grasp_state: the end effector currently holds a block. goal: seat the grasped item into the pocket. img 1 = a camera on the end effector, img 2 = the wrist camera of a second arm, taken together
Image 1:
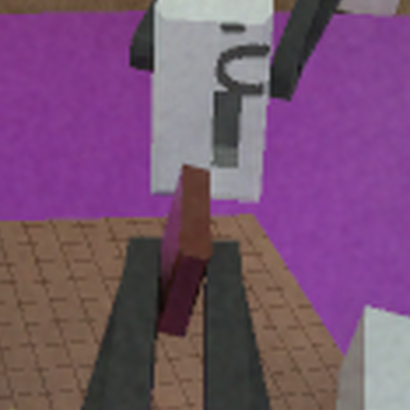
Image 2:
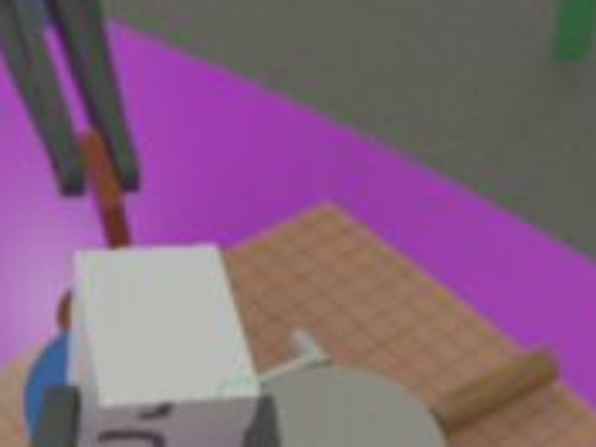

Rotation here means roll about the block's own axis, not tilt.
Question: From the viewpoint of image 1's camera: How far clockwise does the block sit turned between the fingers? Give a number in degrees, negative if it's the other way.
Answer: 12

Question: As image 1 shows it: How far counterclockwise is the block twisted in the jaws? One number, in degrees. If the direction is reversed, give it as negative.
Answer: -12

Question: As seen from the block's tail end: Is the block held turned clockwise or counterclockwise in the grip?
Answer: clockwise
